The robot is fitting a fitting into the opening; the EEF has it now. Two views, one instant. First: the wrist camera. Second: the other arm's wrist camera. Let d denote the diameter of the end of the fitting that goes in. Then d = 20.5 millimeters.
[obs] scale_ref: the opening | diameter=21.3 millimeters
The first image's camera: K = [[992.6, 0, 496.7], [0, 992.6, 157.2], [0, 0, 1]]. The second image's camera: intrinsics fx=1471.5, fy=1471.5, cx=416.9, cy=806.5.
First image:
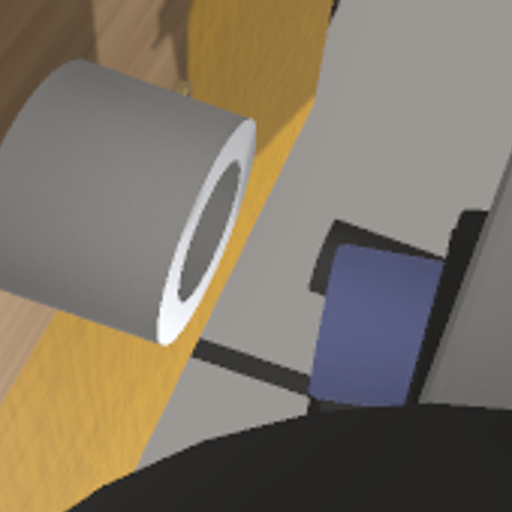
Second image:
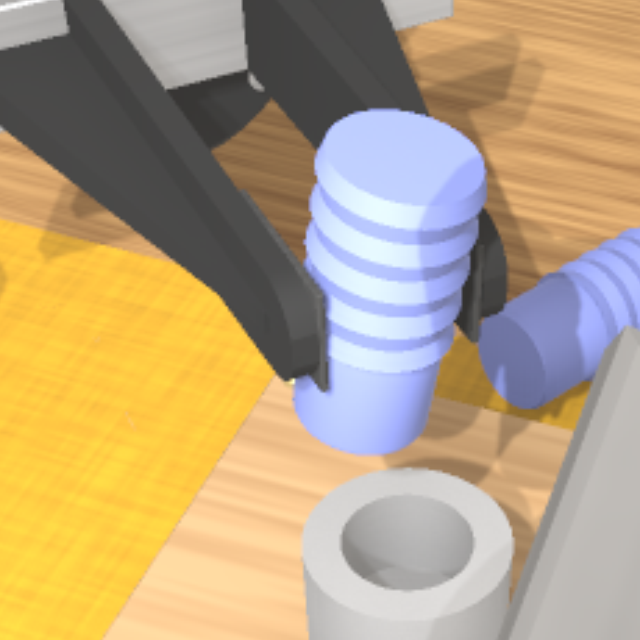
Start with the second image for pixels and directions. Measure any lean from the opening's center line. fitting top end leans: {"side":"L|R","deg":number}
{"side":"R","deg":9}

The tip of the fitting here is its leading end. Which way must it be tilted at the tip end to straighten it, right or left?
right

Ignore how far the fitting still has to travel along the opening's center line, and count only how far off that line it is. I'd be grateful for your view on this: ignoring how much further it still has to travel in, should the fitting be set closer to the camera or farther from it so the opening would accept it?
closer

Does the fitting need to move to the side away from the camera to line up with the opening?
No

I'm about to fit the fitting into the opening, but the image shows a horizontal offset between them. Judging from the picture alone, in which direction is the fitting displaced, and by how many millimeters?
Left, 7.1 mm.

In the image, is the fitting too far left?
Yes

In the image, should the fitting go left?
No
